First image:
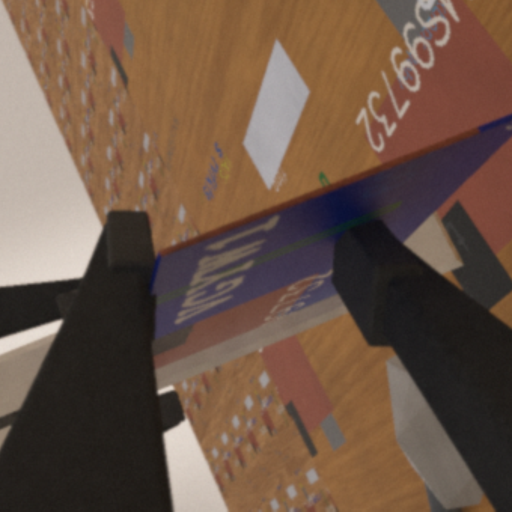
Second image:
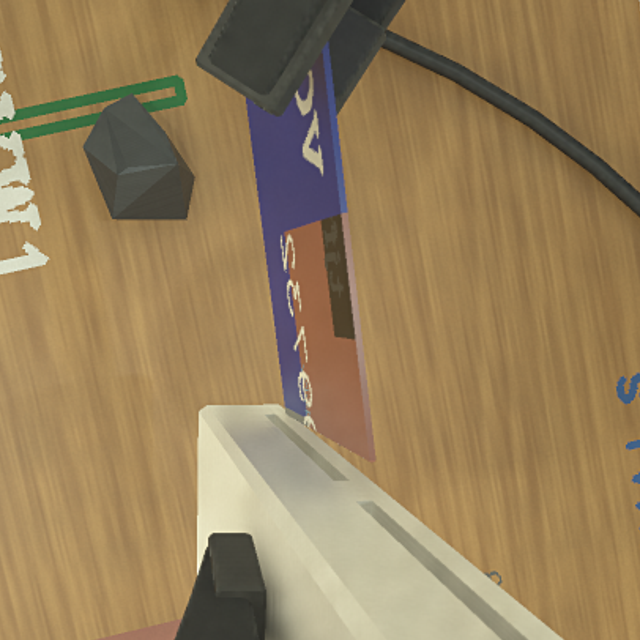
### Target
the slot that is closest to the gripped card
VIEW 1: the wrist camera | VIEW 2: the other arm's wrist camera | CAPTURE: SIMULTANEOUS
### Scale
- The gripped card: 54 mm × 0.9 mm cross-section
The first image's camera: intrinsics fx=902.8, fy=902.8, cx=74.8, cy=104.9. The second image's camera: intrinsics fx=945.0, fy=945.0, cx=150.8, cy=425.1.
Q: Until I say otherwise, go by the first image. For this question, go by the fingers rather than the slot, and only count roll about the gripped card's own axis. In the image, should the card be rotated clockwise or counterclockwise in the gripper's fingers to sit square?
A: clockwise
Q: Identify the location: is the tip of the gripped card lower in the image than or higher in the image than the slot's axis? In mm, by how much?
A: lower, 5.2 mm
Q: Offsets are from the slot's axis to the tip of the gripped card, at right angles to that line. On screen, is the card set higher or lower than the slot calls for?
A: lower
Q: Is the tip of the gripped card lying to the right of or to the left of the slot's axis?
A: left
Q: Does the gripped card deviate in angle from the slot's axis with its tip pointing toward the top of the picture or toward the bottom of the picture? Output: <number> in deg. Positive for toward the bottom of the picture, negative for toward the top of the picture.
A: 8.8
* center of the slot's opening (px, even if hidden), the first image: (285, 306)
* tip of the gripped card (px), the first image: (245, 330)
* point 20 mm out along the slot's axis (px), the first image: (307, 297)
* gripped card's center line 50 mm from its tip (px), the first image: (295, 261)
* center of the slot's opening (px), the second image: (299, 442)
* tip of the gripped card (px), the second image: (323, 434)
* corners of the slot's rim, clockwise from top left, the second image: (263, 414), (275, 414), (349, 480), (333, 480)
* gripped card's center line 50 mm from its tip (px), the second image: (286, 127)
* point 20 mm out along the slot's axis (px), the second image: (303, 330)
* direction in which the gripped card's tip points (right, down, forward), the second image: [0.15, 0.98, 0.14]
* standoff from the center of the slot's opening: 3.6 mm
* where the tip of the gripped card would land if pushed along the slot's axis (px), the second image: (322, 455)
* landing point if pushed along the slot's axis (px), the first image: (242, 331)
